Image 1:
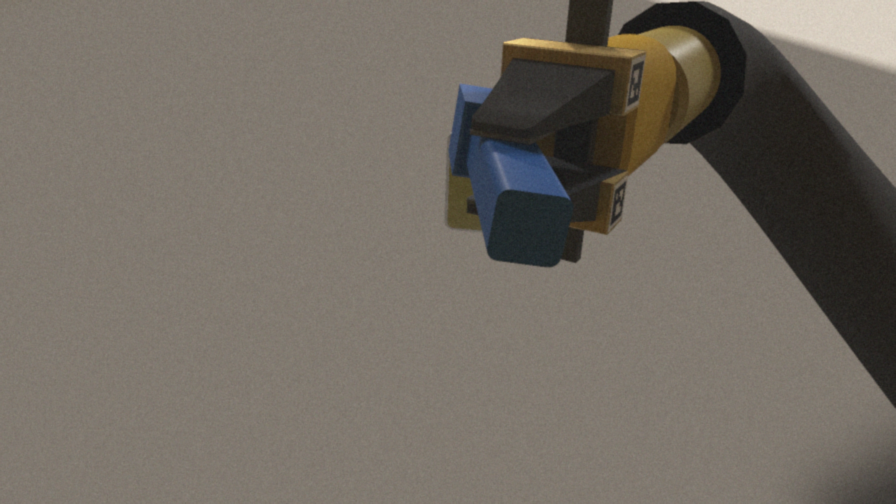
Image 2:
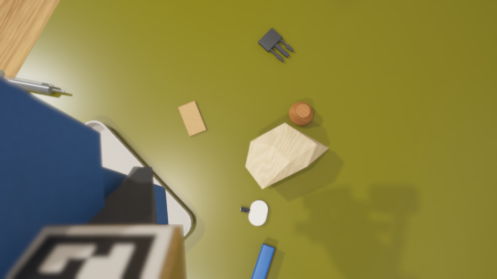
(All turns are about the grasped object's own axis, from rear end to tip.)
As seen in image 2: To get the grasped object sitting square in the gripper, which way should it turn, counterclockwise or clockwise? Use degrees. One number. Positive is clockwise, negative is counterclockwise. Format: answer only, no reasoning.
7

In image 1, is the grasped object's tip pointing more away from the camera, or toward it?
toward

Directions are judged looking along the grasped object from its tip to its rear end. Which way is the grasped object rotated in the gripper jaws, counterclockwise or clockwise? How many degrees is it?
clockwise, 7°
